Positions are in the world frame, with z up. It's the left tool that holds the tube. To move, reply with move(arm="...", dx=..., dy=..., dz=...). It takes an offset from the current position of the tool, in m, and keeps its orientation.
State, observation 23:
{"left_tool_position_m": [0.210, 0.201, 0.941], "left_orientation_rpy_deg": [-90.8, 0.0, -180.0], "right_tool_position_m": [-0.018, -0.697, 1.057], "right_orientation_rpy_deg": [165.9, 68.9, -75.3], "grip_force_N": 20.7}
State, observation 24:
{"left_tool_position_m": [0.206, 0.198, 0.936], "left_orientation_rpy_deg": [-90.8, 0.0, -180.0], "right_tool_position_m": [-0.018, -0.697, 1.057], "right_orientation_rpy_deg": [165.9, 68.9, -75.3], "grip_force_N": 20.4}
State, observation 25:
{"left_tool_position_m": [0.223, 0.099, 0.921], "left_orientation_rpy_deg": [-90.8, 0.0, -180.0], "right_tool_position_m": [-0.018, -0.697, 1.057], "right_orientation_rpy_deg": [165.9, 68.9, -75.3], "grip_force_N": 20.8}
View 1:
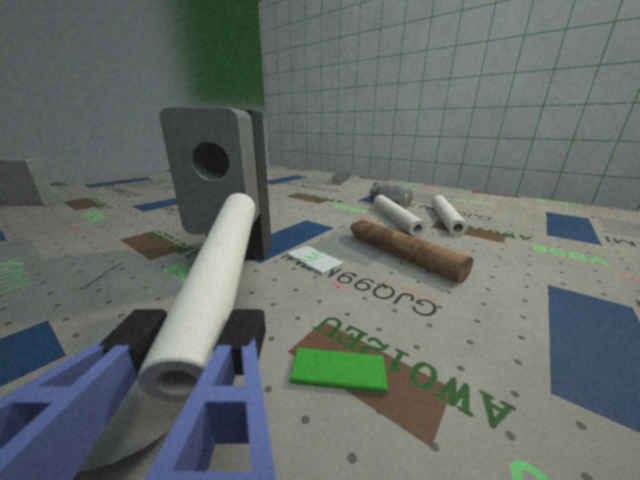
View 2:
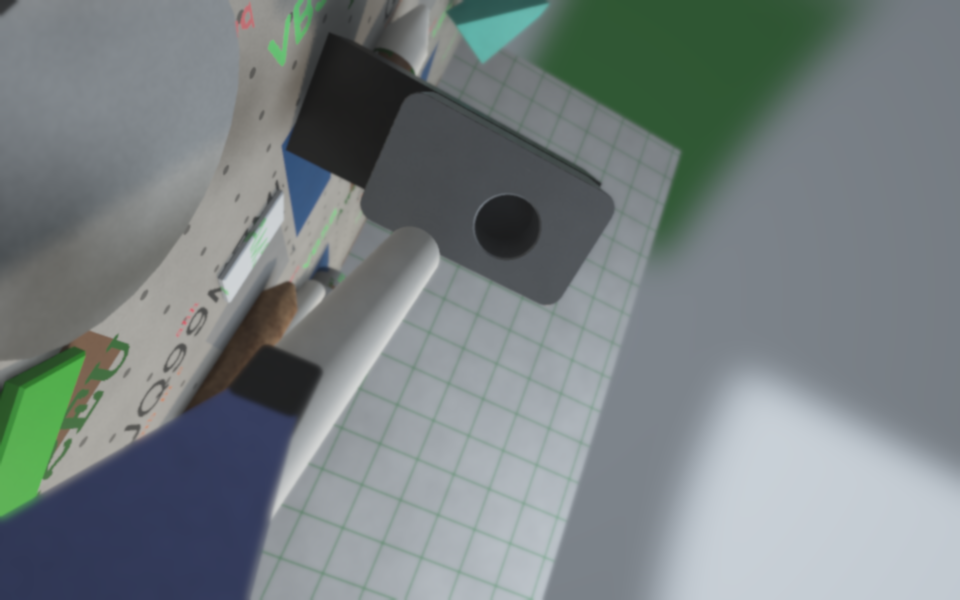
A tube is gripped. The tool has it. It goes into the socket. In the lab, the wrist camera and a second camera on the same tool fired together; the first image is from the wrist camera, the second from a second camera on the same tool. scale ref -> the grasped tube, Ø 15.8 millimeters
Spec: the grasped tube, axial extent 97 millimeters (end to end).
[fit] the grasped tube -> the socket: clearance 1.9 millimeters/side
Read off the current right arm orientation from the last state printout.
[165.9, 68.9, -75.3]
